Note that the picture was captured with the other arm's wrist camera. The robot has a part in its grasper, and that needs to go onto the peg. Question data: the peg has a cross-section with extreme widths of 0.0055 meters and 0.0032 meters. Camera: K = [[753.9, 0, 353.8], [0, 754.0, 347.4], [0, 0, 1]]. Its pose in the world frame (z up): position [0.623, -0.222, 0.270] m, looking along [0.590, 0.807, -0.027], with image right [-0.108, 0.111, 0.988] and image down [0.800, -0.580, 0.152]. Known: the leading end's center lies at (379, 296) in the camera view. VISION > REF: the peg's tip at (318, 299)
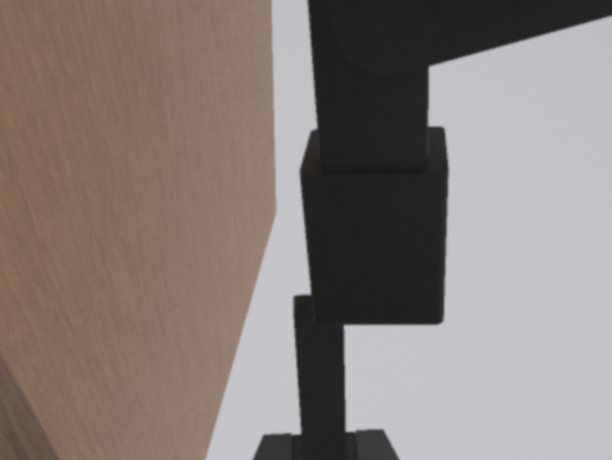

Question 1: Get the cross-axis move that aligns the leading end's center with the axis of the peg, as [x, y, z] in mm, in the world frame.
[0.8, -0.4, -6.7]
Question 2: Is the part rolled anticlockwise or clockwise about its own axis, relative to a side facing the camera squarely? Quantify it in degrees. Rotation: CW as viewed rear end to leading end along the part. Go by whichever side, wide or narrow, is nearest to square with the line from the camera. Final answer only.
clockwise, 2.8°
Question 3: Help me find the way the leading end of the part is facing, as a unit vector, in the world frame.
[0.99, 0.03, 0.15]
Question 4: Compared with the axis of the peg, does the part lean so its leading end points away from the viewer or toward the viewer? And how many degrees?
away, 1.5°
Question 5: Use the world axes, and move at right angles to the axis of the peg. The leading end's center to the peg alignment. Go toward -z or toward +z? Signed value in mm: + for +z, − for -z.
-6.7
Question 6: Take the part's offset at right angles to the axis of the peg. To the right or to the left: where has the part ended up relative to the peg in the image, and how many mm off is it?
To the right, 6.8 mm
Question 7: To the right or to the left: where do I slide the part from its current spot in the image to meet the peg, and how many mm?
To the left, 6.8 mm
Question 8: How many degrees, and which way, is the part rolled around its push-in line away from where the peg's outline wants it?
6.9° clockwise.
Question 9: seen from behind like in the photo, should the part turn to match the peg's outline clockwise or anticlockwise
anticlockwise
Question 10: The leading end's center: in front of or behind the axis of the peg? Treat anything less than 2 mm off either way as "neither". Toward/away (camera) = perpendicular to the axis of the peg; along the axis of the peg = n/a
neither
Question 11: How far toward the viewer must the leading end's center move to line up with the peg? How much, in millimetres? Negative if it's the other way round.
-0.4
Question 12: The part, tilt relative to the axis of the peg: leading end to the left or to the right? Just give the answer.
right
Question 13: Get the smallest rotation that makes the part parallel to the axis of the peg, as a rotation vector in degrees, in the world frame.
[0, 2, -2]
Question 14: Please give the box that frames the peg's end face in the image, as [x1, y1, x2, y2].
[296, 293, 339, 306]
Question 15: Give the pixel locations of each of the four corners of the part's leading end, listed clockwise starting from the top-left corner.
(322, 270), (440, 269), (444, 326), (312, 327)
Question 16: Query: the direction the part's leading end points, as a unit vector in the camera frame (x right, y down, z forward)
[0.05, 0.80, 0.60]
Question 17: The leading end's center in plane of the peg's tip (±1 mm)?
yes
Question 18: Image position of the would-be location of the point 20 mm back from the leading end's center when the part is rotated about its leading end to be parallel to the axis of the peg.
(382, 114)
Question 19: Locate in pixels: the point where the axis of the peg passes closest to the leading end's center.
(317, 295)
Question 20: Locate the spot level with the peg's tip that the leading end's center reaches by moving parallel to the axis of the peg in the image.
(379, 301)
